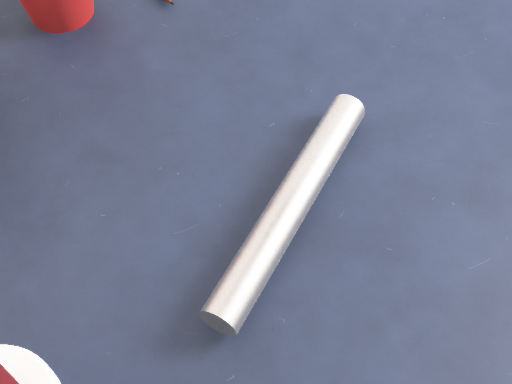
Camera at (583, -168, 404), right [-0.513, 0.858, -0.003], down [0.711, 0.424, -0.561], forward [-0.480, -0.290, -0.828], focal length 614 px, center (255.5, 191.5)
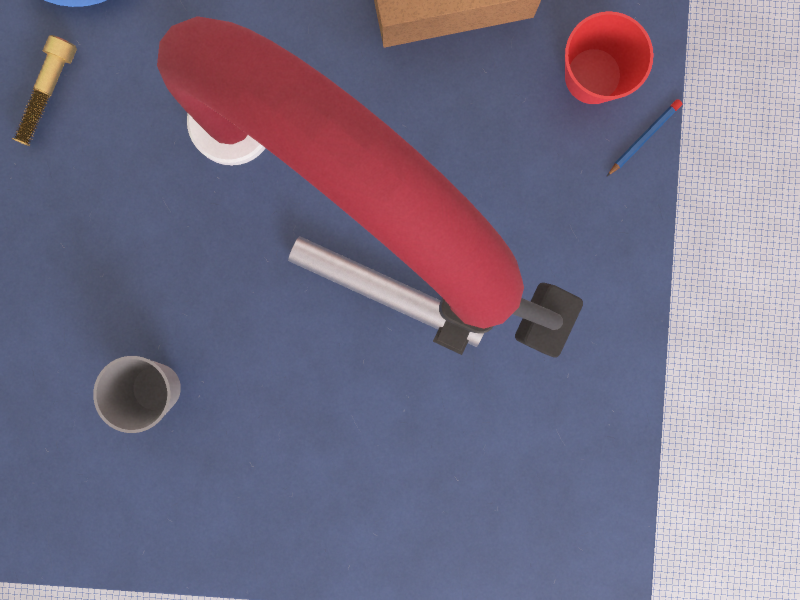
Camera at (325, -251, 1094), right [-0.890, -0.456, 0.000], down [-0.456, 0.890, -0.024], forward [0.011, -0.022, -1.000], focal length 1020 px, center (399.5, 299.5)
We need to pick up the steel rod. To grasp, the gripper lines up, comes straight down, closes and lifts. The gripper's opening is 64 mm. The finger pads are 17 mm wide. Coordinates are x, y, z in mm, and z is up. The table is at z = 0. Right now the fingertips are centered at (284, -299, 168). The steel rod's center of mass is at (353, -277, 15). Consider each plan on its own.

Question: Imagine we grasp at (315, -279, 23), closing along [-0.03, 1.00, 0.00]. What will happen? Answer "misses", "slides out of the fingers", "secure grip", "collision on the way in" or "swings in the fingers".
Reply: slides out of the fingers

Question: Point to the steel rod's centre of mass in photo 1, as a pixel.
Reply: (291, 203)

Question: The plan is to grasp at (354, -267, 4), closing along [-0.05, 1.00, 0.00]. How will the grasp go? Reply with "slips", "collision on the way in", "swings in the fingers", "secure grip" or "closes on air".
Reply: secure grip

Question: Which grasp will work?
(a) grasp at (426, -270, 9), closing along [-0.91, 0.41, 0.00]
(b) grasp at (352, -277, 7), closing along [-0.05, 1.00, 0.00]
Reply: (b)
